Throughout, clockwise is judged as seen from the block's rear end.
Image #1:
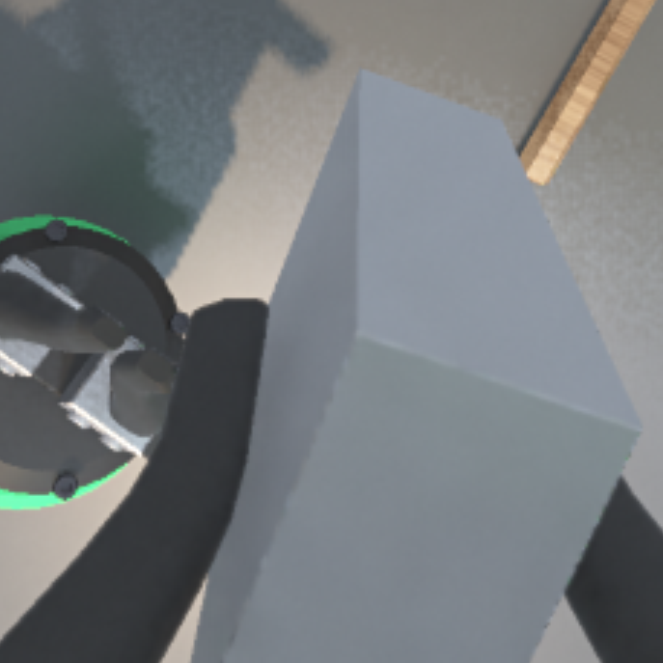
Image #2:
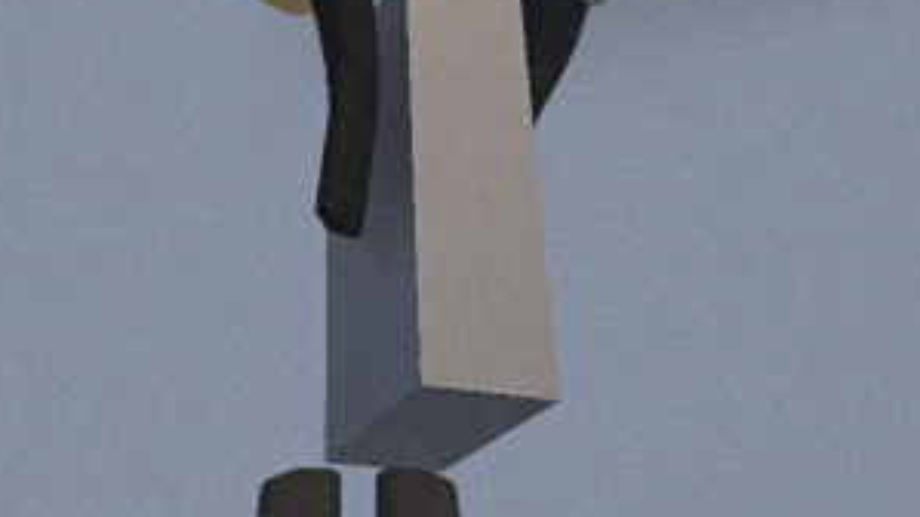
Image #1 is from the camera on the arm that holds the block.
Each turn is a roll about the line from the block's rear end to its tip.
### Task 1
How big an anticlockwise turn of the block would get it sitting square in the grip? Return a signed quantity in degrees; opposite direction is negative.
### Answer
21
